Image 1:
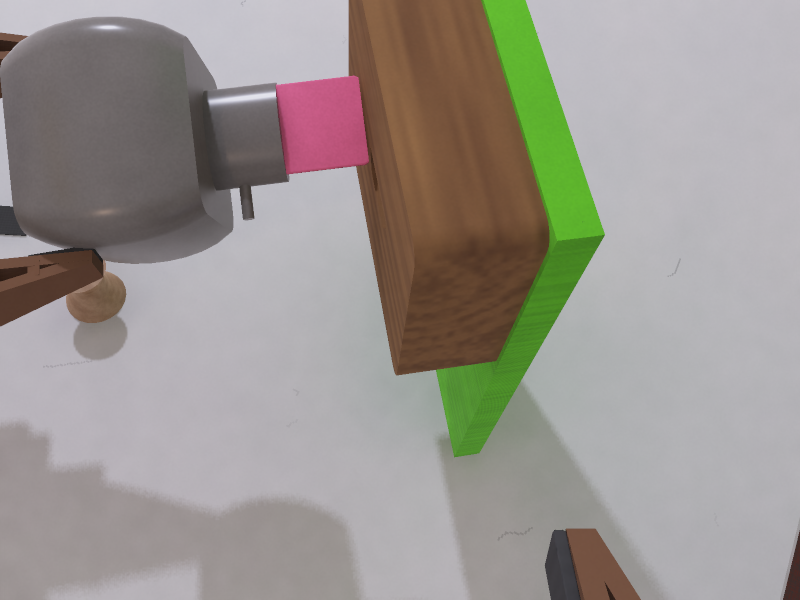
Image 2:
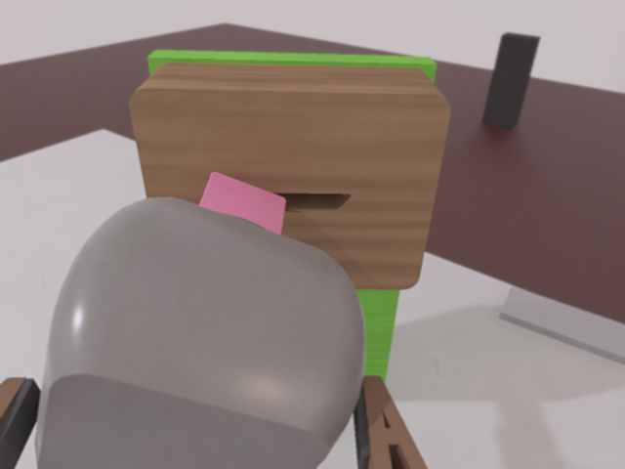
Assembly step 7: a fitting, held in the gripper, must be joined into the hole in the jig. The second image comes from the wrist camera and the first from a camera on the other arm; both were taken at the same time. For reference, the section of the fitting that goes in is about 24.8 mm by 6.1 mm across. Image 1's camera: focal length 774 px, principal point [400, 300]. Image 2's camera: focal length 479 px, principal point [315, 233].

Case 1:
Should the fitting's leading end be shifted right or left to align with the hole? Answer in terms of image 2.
Right
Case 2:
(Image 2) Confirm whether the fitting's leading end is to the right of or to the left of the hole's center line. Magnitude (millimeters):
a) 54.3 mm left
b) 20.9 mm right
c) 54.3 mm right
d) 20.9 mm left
d
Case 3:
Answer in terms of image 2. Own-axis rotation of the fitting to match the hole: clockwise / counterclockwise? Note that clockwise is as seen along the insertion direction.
Counterclockwise
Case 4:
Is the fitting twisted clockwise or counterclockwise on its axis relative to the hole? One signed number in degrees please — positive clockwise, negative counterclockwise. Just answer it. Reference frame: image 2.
+22
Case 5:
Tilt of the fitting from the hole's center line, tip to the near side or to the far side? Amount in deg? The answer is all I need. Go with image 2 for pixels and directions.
6° to the near side
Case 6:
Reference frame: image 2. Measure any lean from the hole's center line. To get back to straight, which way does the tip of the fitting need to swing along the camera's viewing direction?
Away from the camera
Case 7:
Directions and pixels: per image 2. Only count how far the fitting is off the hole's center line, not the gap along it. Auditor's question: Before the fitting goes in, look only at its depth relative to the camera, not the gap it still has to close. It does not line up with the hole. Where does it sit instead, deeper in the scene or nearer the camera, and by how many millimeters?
Nearer the camera, 2.2 mm
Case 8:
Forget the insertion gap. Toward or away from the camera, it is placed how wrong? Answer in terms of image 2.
Too much toward the camera
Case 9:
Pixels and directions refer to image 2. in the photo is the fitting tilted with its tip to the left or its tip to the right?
right
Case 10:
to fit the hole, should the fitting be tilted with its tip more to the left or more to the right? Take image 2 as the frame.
left
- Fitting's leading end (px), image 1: [364, 122]
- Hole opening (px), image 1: [377, 192]
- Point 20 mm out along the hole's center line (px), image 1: [302, 201]
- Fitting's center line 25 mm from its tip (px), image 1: [273, 133]
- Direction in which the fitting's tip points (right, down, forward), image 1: [0.99, -0.12, 0.02]
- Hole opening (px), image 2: [311, 202]
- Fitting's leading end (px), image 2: [247, 191]
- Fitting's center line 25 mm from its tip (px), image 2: [234, 241]
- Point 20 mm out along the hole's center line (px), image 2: [312, 236]
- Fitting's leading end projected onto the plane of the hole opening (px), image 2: [247, 191]
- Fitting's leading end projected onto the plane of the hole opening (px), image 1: [366, 122]
